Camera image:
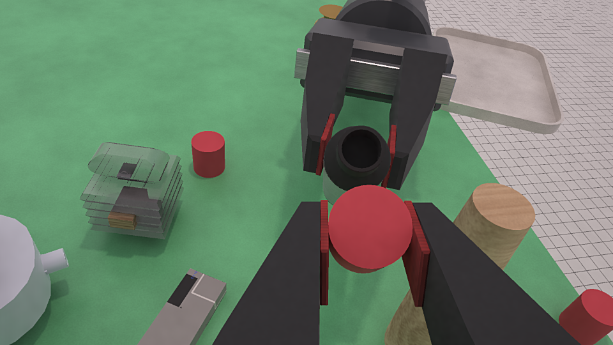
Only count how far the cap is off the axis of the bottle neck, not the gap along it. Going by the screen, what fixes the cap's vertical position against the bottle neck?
Bring it higher
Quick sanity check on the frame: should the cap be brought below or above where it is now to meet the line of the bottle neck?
Above
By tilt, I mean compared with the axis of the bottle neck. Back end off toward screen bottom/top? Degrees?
Toward screen top, 7°
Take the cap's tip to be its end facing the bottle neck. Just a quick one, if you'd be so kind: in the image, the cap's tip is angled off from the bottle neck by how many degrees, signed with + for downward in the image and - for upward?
+7°
